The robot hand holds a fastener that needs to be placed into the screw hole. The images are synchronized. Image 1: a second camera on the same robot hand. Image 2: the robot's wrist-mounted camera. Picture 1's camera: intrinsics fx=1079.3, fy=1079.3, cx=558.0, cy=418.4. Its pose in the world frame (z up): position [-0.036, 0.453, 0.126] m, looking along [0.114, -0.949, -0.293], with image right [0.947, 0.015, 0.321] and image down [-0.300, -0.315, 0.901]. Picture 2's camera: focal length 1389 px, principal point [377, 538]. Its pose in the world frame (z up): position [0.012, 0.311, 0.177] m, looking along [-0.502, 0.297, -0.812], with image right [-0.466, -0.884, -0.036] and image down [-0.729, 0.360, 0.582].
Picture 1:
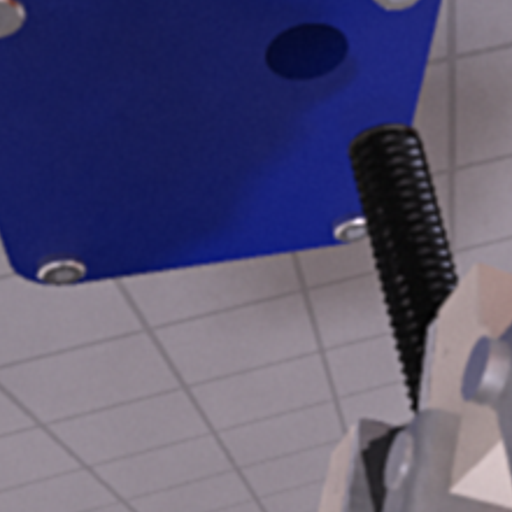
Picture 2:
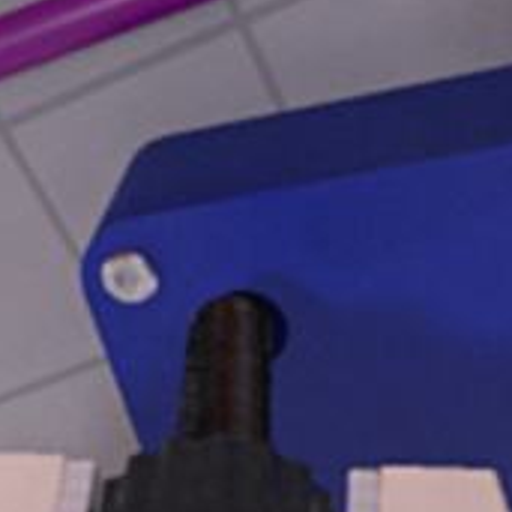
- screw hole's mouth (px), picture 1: [307, 52]
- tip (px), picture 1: [383, 142]
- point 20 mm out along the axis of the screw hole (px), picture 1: [358, 213]
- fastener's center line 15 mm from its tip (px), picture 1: [416, 271]
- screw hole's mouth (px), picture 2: [245, 329]
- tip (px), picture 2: [230, 331]
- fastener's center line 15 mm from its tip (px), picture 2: [225, 417]
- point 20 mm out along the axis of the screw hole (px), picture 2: [220, 431]
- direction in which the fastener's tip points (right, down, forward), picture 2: [-0.05, -0.60, 0.80]
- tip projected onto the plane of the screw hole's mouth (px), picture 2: [244, 280]
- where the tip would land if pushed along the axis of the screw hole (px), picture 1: [355, 56]

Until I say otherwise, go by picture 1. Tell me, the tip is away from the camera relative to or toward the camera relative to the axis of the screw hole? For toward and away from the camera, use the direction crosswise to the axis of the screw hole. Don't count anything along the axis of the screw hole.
away

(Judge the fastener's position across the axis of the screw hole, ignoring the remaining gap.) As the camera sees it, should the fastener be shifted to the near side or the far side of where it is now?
the near side

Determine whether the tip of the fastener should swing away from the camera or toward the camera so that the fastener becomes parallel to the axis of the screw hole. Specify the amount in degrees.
away, 3.8°

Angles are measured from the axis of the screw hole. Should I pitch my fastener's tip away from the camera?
Yes.

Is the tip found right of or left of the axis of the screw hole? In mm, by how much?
right, 5 mm

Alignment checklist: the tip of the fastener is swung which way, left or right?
right

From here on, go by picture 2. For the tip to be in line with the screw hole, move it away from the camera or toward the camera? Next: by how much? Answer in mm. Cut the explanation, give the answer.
away, 5 mm

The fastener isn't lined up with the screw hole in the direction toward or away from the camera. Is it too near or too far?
Too near
